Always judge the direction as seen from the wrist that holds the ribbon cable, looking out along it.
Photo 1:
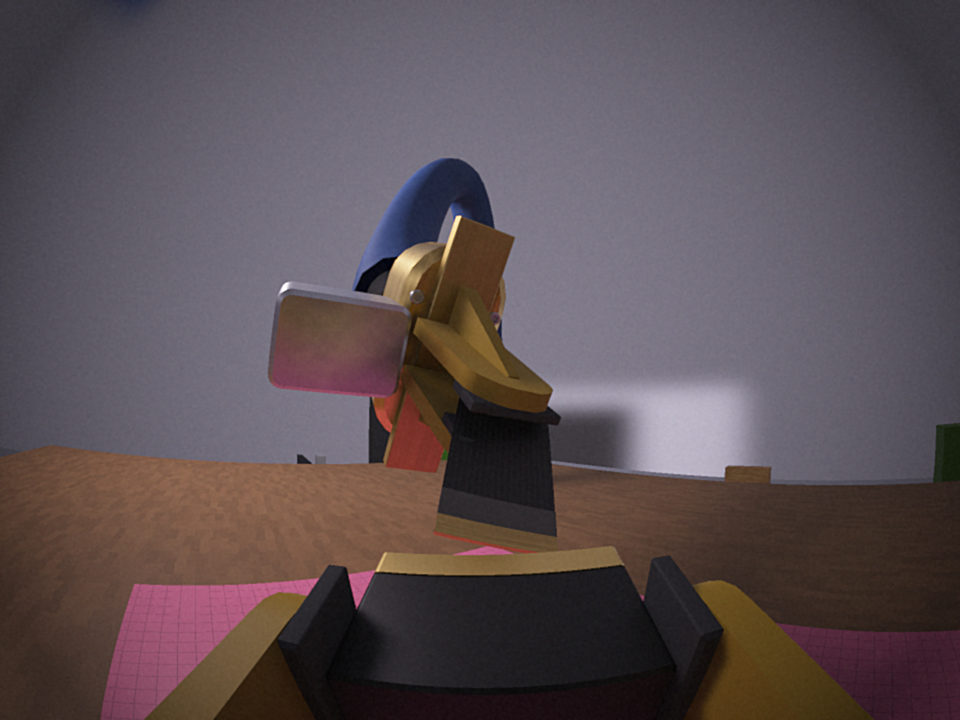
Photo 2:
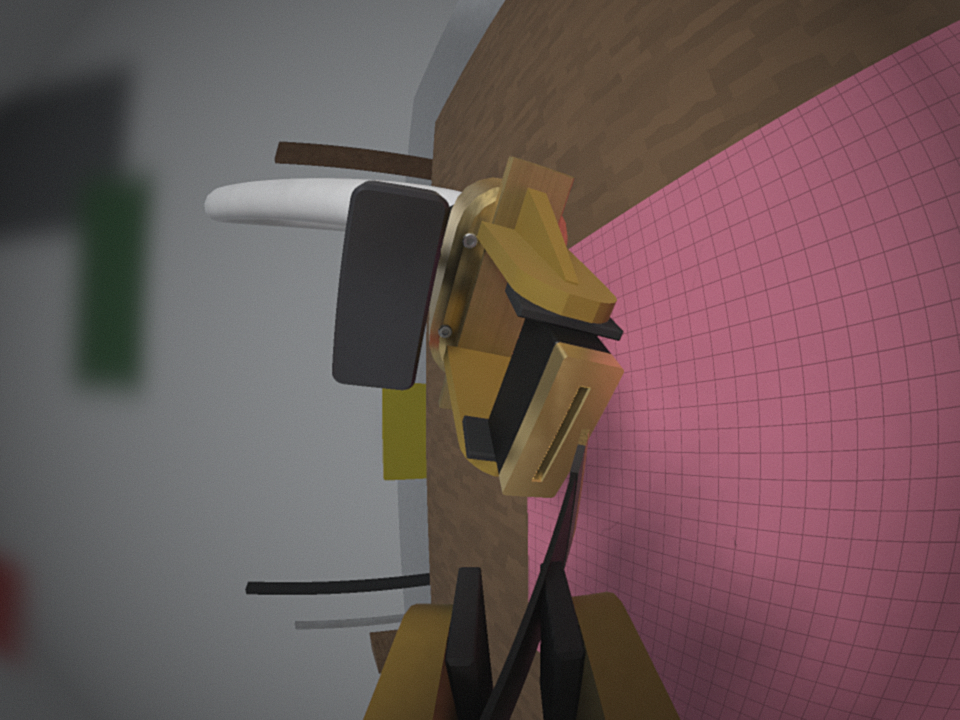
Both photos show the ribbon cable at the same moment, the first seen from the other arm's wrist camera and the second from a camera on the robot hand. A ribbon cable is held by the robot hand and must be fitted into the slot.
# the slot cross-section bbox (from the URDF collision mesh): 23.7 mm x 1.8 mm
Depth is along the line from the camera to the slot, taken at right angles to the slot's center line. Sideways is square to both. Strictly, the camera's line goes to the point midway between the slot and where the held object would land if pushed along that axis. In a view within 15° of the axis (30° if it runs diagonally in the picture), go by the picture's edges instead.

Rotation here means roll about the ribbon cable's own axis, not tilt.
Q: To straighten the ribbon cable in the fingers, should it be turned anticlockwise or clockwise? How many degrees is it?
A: anticlockwise, 2°
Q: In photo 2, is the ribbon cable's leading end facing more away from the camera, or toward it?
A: away
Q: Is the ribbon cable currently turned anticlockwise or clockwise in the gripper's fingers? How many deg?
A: clockwise, 2°
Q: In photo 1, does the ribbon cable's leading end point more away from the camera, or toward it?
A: toward
